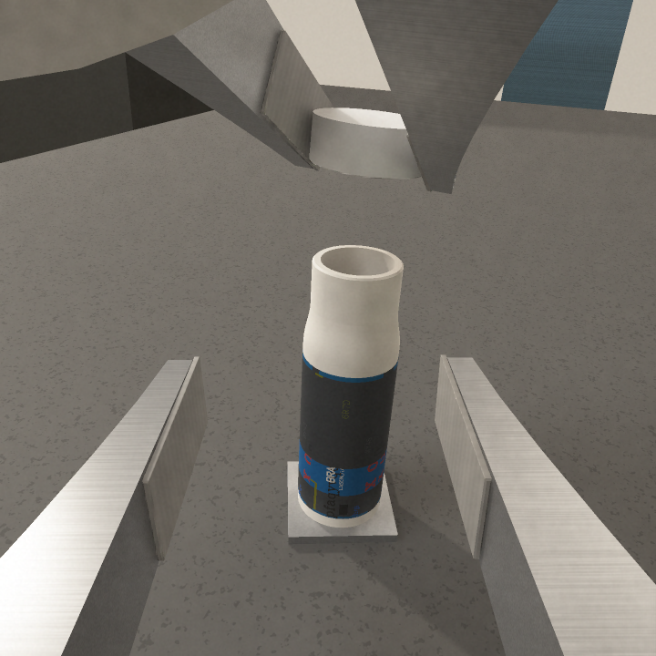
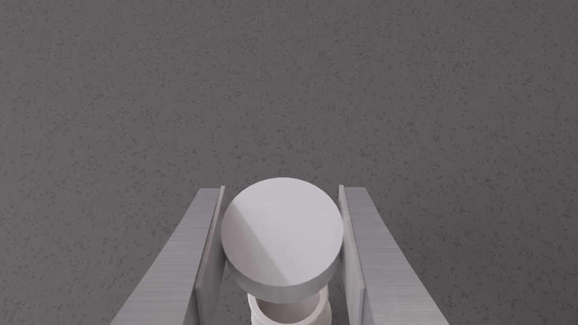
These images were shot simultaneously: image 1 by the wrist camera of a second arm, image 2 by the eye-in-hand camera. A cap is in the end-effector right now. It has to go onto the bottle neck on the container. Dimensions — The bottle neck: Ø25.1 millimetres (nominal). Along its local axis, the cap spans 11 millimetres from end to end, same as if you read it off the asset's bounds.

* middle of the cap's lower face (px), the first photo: [368, 164]
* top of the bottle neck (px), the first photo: [357, 260]
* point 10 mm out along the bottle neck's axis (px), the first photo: [360, 225]
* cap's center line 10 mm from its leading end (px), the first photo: [373, 123]
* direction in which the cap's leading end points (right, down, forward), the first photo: [-0.10, 0.88, 0.46]
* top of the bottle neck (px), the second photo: [287, 290]
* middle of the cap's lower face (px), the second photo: [282, 248]
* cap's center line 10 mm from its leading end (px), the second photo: [282, 230]
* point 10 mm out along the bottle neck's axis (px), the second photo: [286, 278]
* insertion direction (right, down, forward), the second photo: [0.05, 0.57, 0.82]
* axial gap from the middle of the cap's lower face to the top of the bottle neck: 25.5 mm
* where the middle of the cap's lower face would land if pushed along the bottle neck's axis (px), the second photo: [287, 283]
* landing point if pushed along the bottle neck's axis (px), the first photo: [360, 257]

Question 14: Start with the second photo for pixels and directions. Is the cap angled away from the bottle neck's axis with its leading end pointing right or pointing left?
left

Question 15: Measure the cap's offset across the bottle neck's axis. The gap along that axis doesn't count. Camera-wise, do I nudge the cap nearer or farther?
nearer

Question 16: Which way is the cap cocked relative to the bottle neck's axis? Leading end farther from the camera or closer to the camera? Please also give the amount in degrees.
1 deg closer

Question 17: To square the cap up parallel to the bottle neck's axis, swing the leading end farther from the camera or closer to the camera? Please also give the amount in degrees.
1 deg farther
